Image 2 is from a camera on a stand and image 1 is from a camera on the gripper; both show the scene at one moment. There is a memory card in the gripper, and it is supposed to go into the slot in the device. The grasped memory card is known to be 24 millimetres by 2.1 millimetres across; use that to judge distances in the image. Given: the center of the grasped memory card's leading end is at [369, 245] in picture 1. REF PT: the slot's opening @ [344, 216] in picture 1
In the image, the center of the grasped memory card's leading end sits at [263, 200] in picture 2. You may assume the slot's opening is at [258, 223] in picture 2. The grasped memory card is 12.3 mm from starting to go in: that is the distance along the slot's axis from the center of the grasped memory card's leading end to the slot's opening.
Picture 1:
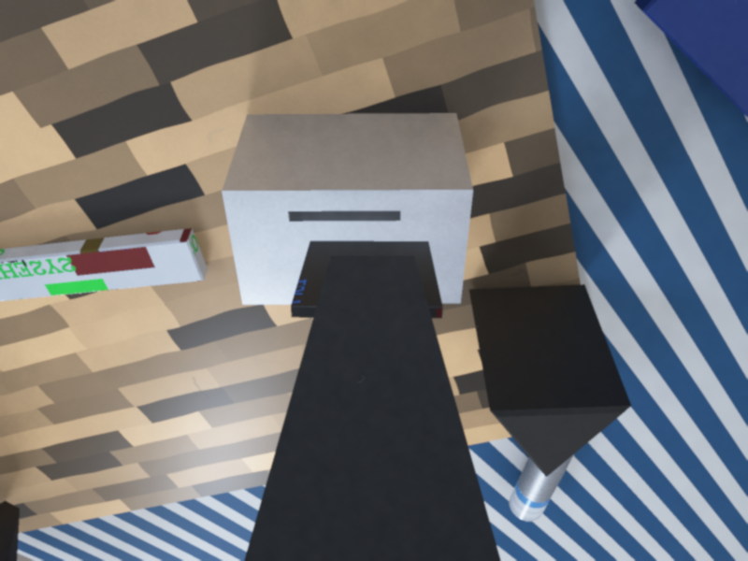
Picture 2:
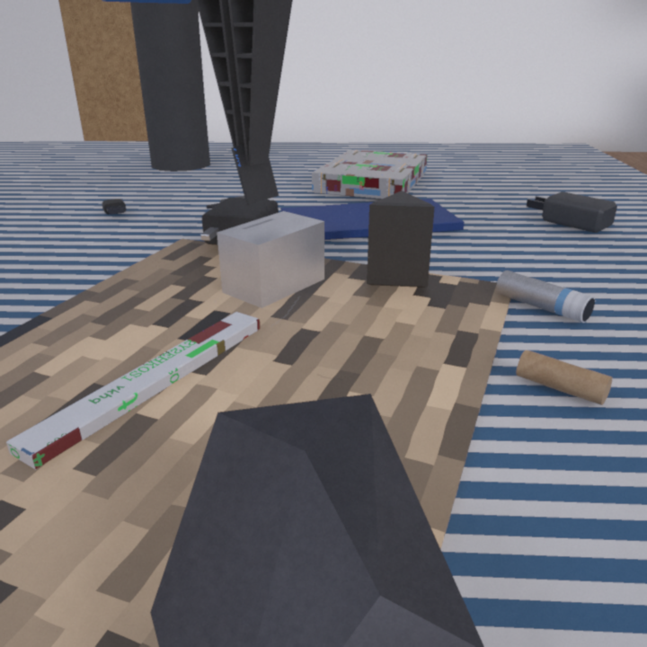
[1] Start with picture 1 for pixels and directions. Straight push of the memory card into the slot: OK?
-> No. Tilt the memory card's rear end 18° farther from the camera, pivoting on its leading end. Move the memory card 5.4 mm left and 1.4 mm farther from the camera. Then guide it straight in.
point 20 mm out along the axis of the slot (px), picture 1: [341, 274]
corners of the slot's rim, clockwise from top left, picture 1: [287, 211], [400, 210], [400, 220], [289, 221]
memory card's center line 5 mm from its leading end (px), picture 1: [369, 253]
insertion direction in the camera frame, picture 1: [0.00, -0.65, 0.76]
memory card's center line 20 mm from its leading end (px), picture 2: [253, 165]
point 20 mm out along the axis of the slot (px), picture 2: [257, 189]
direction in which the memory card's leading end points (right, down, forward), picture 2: [0.24, 0.93, 0.27]
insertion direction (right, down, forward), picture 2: [0.01, 0.89, 0.46]
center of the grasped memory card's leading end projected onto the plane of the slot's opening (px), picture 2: [264, 221]
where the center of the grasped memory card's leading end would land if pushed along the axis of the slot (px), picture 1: [369, 211]
